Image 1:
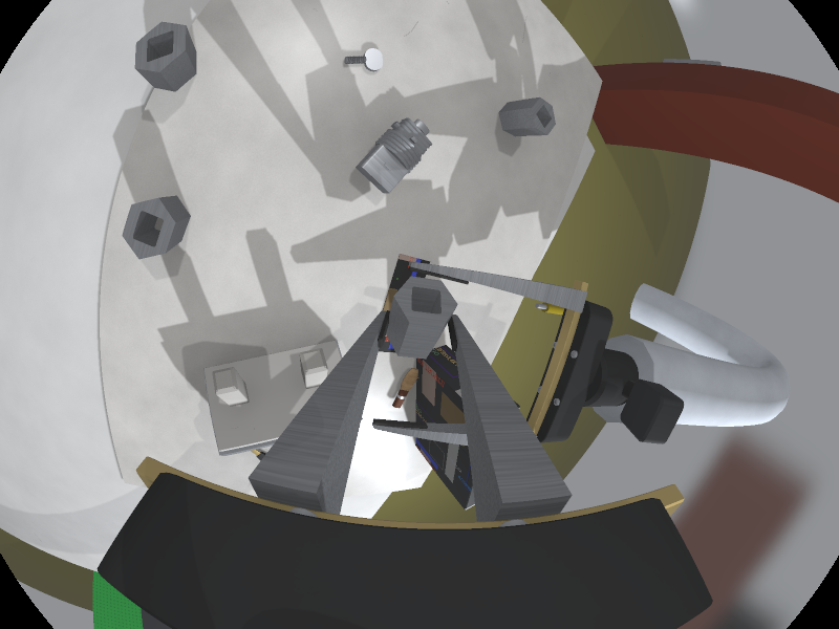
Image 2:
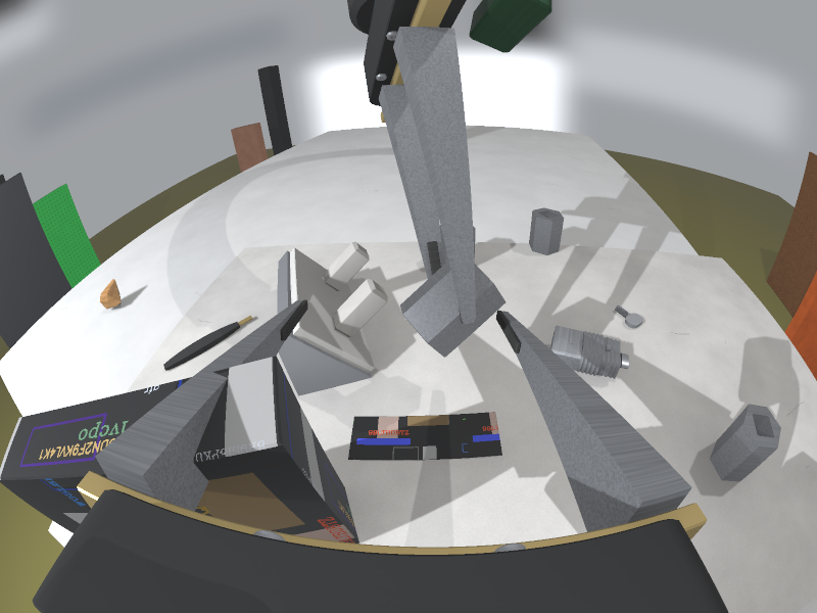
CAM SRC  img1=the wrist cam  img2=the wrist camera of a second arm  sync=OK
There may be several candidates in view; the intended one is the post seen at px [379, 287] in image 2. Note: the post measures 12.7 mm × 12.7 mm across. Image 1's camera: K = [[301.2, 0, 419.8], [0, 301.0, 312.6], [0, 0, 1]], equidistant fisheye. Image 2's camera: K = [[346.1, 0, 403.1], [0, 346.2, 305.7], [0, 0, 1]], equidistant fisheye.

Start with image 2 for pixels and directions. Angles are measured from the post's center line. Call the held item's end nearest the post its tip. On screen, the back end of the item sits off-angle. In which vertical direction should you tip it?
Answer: Up

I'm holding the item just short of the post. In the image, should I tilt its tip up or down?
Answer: Down

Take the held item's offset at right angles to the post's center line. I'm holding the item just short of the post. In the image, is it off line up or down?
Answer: down

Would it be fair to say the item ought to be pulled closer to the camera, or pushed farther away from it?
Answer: pushed

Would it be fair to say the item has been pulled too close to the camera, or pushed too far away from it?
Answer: pulled

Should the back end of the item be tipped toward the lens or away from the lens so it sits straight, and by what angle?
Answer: Toward the lens, 8°
